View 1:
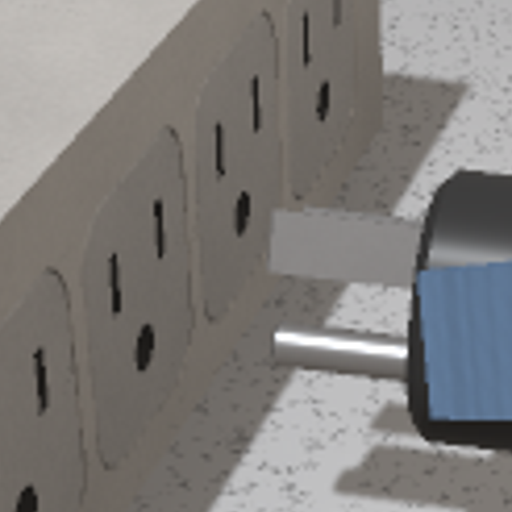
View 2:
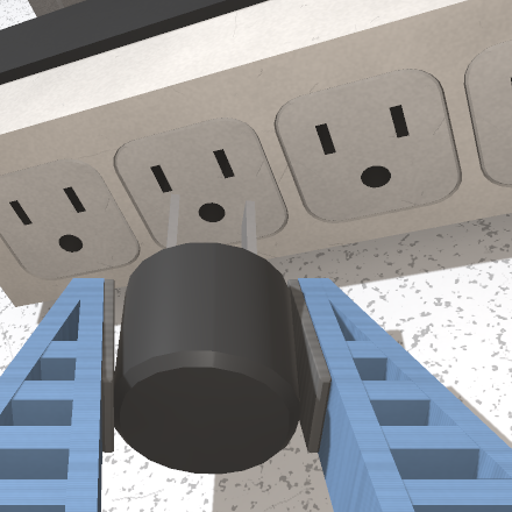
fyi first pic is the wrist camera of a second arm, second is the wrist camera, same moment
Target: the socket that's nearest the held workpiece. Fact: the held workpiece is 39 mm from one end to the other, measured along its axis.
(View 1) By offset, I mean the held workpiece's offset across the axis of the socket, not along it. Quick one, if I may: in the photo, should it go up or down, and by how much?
Down, 3 mm
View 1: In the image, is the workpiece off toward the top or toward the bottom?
Top
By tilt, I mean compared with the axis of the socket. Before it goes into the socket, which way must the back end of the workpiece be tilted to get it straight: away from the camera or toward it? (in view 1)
The back end must be tilted 2.3° toward the camera.
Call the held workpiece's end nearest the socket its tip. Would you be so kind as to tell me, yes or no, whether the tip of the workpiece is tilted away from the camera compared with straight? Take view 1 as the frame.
No
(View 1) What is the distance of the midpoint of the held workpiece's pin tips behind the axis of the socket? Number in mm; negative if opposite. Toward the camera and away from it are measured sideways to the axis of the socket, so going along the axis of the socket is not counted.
1
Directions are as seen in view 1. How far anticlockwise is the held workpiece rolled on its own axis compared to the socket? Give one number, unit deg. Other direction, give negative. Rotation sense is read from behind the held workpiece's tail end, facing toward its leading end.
-25.4
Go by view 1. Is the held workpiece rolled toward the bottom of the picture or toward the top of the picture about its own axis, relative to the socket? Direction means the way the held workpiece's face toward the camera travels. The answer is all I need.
Up
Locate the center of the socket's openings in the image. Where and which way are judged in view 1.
(141, 299)
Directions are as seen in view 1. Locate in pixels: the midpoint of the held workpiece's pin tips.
(281, 287)
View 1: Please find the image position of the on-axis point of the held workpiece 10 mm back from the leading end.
(374, 298)
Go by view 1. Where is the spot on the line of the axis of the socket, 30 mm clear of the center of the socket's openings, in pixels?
(417, 340)
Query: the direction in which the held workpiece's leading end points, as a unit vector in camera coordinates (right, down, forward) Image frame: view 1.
[-0.98, -0.13, 0.11]
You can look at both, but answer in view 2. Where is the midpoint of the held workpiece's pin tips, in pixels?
(208, 231)
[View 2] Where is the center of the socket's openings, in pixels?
(201, 191)
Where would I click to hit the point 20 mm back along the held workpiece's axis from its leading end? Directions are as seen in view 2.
(205, 318)
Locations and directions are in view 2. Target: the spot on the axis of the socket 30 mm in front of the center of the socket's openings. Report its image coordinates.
(189, 309)
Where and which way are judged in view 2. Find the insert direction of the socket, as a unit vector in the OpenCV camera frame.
[0.15, -0.64, 0.75]
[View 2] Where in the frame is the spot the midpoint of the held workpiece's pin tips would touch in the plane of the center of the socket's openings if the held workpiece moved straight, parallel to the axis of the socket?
(212, 179)
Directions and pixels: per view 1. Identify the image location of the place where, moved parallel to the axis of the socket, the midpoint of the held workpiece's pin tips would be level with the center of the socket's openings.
(150, 267)
